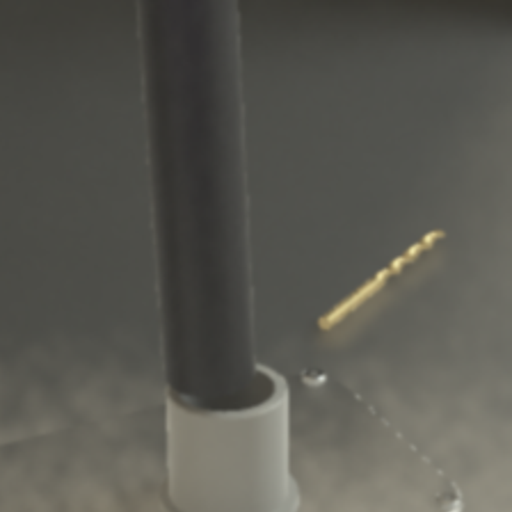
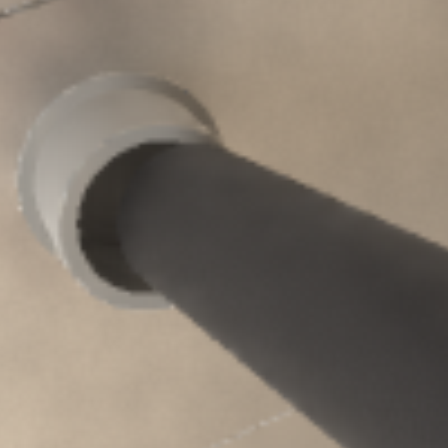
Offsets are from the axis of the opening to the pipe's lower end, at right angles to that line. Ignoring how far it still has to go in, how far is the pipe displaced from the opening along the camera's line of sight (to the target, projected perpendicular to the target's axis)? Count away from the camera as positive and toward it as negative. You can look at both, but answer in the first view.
-1 mm
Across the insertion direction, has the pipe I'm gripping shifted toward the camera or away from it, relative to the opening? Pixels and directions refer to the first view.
It has shifted toward the camera.
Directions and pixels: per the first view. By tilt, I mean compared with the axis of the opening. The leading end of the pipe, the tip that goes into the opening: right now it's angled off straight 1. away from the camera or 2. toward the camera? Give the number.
1
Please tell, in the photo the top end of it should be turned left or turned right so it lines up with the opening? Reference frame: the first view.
right
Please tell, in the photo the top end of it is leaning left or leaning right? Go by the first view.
left
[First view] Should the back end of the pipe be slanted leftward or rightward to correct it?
It should be slanted rightward.
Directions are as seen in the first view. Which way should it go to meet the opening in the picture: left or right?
Right
